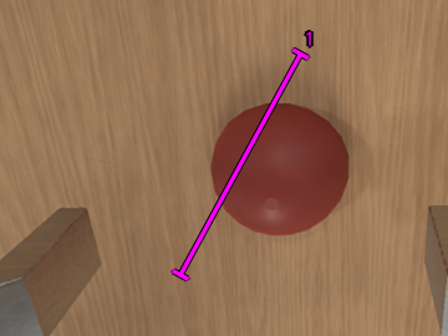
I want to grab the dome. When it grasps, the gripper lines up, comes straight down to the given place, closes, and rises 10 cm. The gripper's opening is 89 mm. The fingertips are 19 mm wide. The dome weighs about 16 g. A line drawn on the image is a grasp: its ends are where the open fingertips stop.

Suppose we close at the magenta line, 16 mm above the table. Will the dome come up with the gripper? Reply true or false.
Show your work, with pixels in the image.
Open fingertips: [180, 274] and [300, 53]
Way in: clear.
The fingers overlap it by 7 mm from their tips.
They meet a corner or a slope.
That's too steep for friction to hold.
Answer: false
